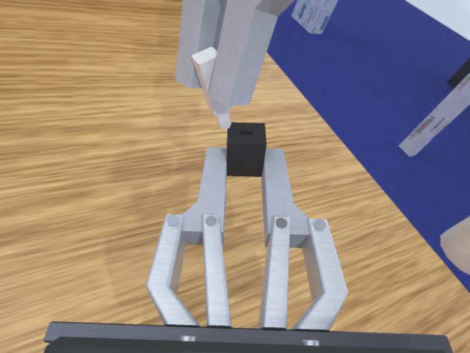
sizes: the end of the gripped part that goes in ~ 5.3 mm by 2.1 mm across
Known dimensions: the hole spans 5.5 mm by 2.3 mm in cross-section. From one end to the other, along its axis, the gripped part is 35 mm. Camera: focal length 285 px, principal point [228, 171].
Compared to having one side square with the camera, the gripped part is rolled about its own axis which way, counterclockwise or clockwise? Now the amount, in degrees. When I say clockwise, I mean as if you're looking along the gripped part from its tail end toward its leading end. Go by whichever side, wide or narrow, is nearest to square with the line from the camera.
Unclear from this view: probably between 1° counterclockwise and 31° counterclockwise. A closer look or another angle would help.

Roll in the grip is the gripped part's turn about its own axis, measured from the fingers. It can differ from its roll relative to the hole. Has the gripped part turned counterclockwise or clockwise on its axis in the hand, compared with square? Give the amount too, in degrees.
Unclear from this view: somewhere between 33° clockwise and 3° clockwise. I'd look again from closer, or from another side.

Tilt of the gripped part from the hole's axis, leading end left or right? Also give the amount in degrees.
12° right

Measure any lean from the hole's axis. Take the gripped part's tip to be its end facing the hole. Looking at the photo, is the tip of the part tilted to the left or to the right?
To the right.

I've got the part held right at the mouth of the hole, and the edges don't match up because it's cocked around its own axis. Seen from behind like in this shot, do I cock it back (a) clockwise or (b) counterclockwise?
a

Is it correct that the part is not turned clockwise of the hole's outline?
Yes
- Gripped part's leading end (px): [226, 128]
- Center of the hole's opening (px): [246, 133]
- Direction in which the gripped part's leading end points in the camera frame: [0.20, 0.62, 0.76]
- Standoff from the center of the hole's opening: 2 mm
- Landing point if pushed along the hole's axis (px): [226, 132]
